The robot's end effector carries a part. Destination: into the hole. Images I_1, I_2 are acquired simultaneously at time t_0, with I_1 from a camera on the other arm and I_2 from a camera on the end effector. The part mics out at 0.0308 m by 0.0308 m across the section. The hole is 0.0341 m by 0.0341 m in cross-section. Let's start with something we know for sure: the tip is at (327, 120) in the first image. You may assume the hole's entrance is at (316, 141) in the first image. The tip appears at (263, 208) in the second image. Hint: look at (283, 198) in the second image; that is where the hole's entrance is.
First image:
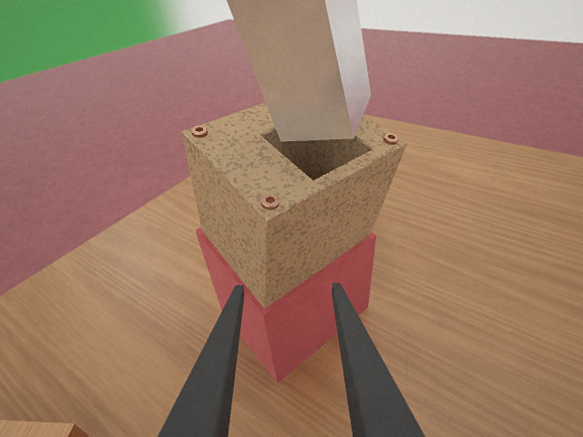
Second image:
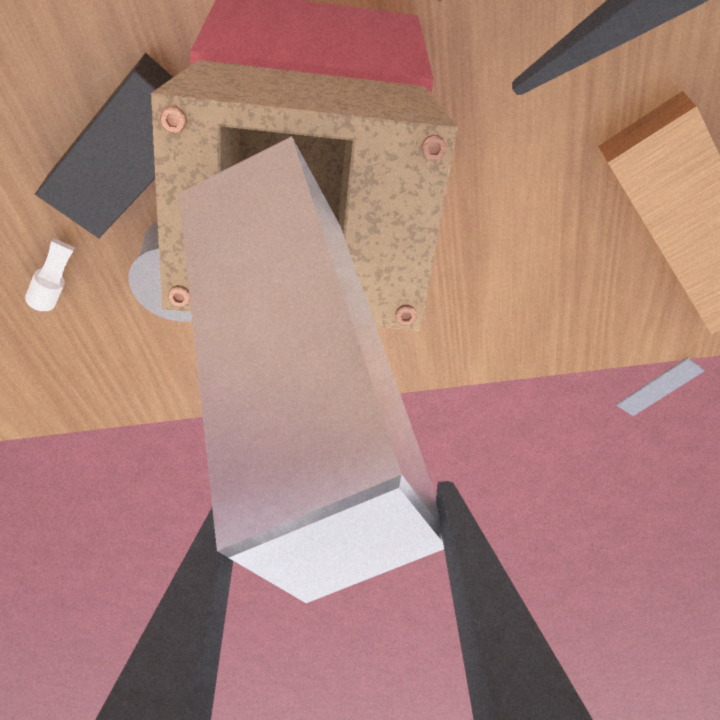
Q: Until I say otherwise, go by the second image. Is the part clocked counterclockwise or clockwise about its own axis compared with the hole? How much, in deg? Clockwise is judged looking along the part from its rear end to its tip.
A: counterclockwise, 30°
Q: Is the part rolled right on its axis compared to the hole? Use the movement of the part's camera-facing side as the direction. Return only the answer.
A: no
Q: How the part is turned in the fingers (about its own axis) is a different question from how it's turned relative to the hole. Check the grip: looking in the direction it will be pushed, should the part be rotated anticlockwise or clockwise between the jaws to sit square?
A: It should be rotated clockwise between the jaws.
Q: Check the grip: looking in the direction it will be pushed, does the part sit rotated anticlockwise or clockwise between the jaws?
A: It sits rotated anticlockwise between the jaws.
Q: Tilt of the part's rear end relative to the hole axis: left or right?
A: right
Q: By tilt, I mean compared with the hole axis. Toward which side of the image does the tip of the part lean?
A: Left
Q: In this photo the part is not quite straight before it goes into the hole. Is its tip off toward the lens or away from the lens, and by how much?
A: Toward the lens, 15°
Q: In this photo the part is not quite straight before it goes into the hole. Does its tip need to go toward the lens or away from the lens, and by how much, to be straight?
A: Away from the lens, 15°
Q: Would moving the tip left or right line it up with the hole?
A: right
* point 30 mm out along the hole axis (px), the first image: (327, 74)
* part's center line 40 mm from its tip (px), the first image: (300, 17)
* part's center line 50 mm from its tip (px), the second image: (298, 350)
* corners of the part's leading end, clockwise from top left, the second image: (185, 192), (288, 140), (333, 222), (242, 266)
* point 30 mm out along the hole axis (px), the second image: (275, 238)
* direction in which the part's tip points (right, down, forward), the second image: [-0.24, -0.74, 0.62]
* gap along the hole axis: 8.7 mm
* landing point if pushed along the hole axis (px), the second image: (266, 197)
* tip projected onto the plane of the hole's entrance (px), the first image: (324, 137)
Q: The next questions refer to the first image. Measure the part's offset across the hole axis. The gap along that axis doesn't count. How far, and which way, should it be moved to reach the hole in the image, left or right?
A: 3.0 mm left
